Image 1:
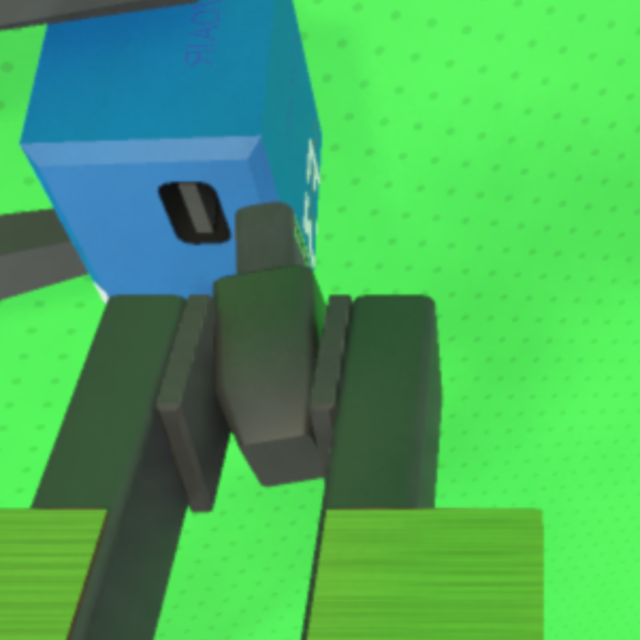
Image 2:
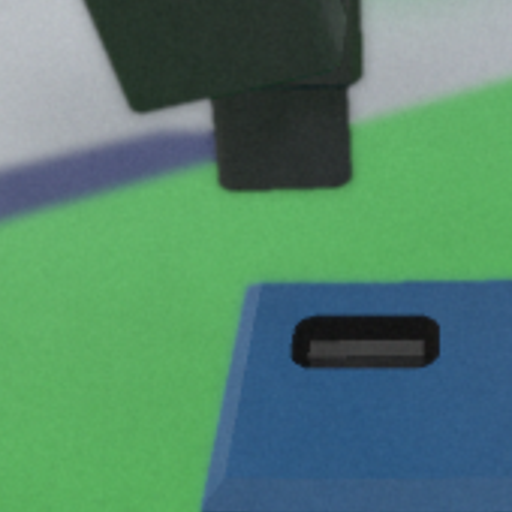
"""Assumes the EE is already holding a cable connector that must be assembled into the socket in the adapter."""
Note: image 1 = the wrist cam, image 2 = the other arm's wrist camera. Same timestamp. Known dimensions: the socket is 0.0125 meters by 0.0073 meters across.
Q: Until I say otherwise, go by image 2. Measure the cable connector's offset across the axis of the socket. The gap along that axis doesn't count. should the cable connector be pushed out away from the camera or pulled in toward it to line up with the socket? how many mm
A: pulled in toward the camera, 12.4 mm
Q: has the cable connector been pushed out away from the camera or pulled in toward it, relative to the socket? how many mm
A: pushed out away from the camera, 12.4 mm
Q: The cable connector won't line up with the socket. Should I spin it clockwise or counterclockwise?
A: Spin it 3.7° clockwise.
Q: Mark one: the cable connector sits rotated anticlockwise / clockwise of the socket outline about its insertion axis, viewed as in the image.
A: anticlockwise
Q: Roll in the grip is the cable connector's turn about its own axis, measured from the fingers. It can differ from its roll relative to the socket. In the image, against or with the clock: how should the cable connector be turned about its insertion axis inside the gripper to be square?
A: with the clock
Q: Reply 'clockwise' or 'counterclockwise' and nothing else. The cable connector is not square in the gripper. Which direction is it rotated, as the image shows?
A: counterclockwise
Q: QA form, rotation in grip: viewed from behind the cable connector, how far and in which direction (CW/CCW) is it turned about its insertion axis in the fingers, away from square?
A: 3.6° CCW
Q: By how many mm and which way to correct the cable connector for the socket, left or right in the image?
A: 5.7 mm right
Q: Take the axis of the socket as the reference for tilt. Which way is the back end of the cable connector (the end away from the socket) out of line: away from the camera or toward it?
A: Away from the camera
